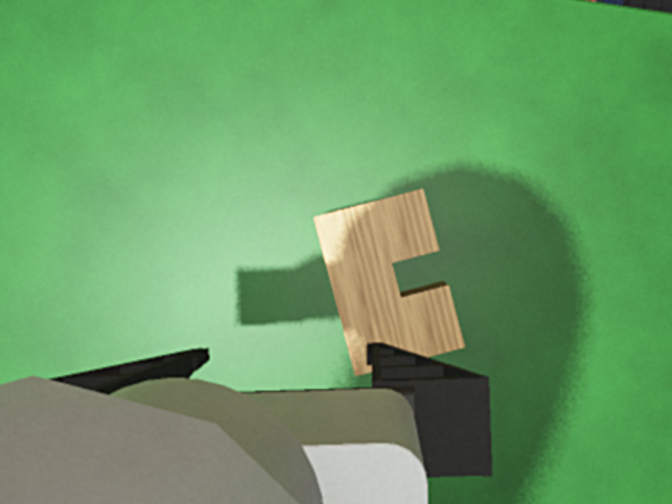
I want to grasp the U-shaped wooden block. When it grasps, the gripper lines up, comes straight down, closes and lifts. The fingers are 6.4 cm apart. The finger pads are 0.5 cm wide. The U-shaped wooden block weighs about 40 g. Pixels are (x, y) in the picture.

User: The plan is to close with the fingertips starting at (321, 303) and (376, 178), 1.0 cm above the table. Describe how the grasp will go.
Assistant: It slips out as the fingers close.
